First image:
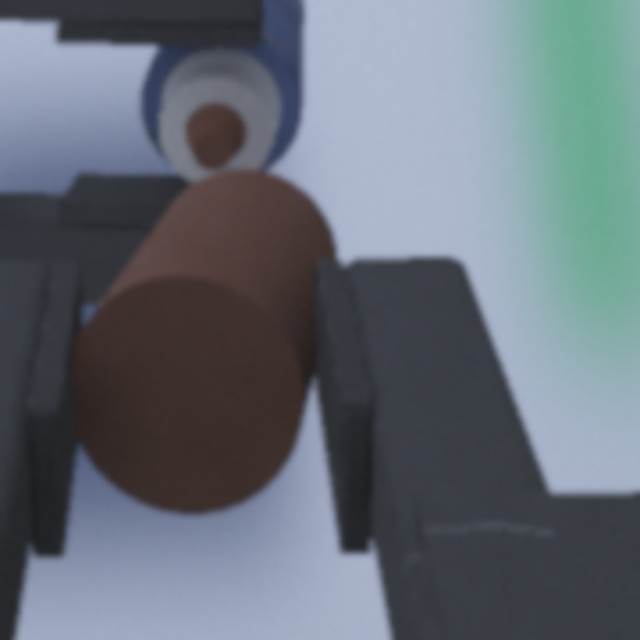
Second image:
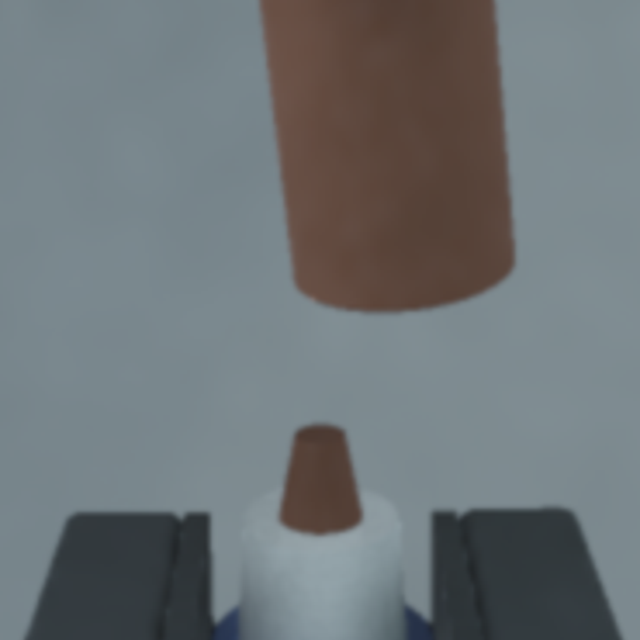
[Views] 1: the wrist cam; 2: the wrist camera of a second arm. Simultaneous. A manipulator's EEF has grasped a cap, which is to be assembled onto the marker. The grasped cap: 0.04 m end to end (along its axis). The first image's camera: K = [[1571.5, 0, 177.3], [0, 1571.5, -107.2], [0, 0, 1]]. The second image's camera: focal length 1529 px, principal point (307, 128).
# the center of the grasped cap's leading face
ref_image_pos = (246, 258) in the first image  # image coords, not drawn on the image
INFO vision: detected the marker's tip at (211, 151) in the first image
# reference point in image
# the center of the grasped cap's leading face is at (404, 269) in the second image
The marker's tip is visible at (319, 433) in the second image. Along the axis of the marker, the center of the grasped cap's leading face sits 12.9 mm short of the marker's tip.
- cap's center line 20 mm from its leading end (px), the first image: (219, 318)
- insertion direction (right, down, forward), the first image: [0.08, -0.14, 0.99]
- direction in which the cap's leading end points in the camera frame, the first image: [0.17, -0.04, 0.99]
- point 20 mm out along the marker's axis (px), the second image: (317, 201)
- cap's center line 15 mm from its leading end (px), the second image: (387, 99)
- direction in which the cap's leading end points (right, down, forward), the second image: [0.11, 0.96, 0.27]
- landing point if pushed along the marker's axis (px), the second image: (404, 413)
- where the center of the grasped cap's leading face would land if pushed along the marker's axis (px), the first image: (251, 216)
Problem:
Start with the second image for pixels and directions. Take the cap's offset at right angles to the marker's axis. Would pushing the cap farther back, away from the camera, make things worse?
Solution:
Yes
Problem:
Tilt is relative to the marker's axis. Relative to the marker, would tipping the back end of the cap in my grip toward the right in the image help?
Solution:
Yes
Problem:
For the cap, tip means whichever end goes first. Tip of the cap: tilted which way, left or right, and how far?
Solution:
5.5° to the right
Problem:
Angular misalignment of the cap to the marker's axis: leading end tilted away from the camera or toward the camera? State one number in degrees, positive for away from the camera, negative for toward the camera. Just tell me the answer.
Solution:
+5.1
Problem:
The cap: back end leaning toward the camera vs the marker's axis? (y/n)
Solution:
yes
